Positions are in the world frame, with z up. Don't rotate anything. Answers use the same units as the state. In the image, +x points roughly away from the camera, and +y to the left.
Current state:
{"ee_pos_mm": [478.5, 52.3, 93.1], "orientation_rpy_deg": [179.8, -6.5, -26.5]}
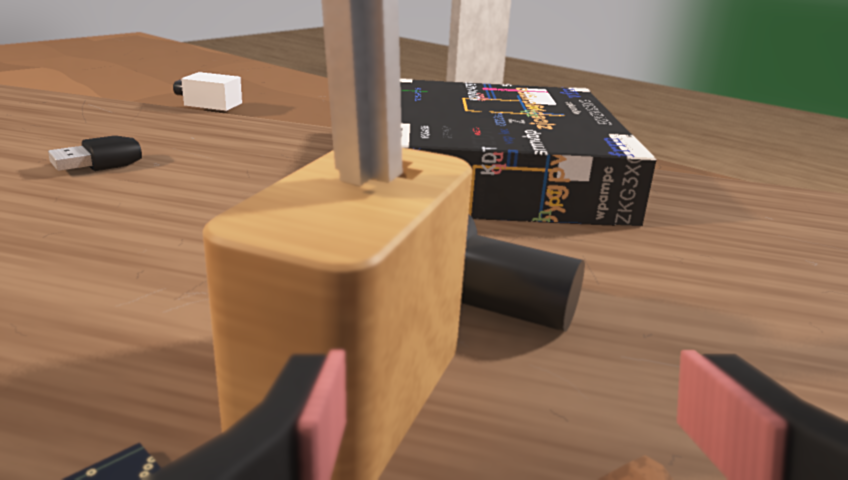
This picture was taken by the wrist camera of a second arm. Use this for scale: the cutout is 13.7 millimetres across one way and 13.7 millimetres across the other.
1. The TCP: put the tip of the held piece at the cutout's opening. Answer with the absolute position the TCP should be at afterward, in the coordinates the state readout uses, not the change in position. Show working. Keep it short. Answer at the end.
Now at [478.5, 52.3, 93.1]
Move by [9.9, -2.5, -2.5]
x: 478.5 + 9.9 = 488.4
y: 52.3 - 2.5 = 49.8
z: 93.1 - 2.5 = 90.6
Answer: [488.4, 49.8, 90.6]

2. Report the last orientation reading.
[179.8, -6.5, -26.5]
